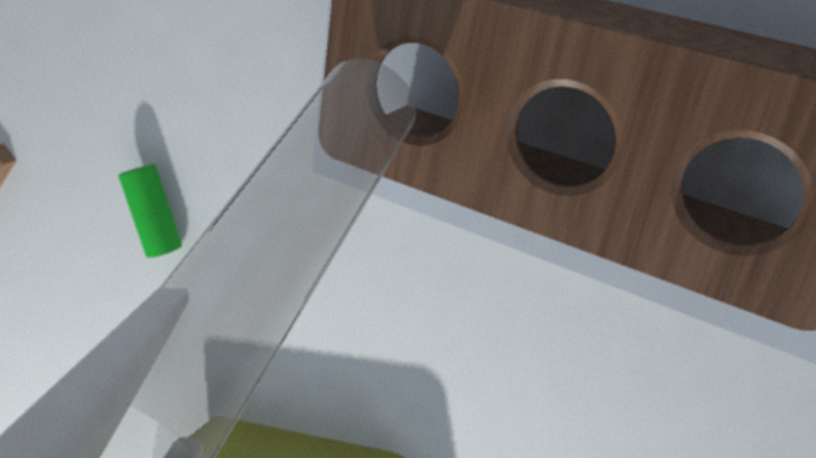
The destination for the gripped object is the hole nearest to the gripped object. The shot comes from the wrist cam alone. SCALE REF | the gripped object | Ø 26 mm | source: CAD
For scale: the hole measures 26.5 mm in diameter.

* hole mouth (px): [413, 92]
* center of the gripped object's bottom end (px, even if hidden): [371, 99]
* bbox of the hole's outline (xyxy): [372, 44, 456, 138]
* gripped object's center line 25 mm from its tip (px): [334, 153]
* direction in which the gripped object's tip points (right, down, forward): [0.34, -0.61, 0.71]
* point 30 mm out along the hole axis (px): [354, 117]
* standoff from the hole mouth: 11 mm
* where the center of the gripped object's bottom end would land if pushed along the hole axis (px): [391, 91]

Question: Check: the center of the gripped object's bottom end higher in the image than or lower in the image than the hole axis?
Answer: higher

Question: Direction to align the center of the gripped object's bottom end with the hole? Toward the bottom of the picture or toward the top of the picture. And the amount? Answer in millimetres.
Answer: 3 mm down

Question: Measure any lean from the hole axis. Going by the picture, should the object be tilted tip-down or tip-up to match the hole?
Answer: tip-down

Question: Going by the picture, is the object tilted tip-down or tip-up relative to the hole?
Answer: tip-up

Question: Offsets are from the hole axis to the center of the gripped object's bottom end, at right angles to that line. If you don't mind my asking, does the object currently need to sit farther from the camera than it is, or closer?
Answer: closer
